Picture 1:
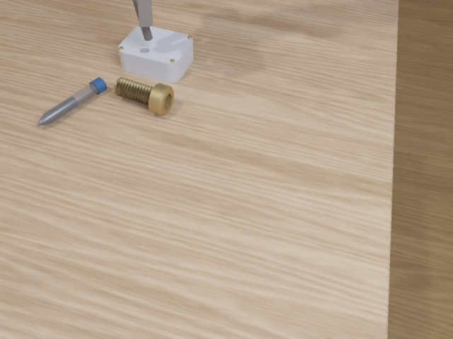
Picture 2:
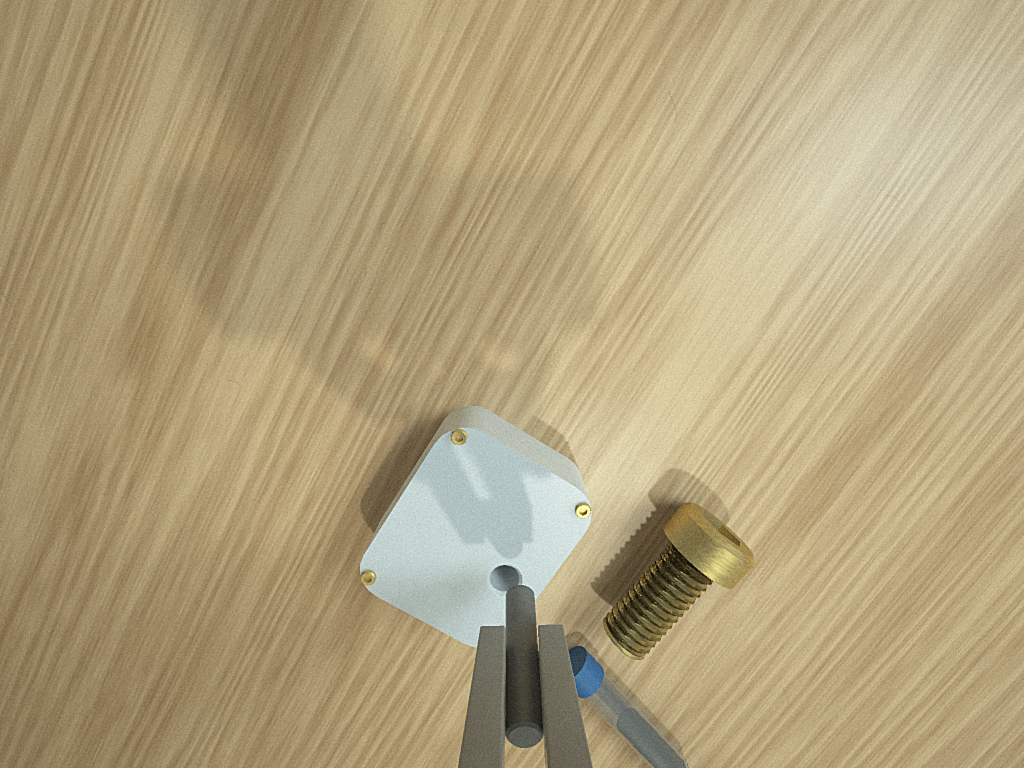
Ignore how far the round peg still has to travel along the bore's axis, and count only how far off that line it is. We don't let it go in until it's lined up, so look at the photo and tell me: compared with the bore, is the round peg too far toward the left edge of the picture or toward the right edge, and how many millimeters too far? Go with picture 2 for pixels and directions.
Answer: Toward the right edge, 5.1 mm
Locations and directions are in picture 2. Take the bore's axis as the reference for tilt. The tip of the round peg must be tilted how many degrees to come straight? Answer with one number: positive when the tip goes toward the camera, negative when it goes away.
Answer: -9°
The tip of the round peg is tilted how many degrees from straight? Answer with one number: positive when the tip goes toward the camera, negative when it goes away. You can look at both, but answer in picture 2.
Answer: +9°
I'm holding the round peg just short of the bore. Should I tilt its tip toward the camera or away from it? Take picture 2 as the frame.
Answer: Away from the camera.
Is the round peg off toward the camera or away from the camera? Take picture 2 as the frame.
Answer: toward the camera
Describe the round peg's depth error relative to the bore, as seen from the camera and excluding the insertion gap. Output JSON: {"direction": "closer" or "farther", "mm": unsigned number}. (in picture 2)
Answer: {"direction": "closer", "mm": 5.9}
